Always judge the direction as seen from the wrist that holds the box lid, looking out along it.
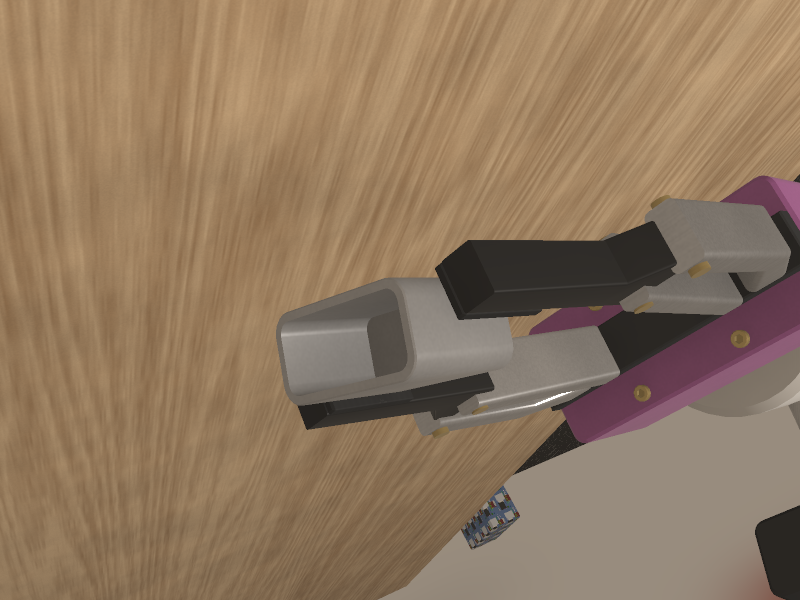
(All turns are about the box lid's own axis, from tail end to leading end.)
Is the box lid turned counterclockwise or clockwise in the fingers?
Counterclockwise
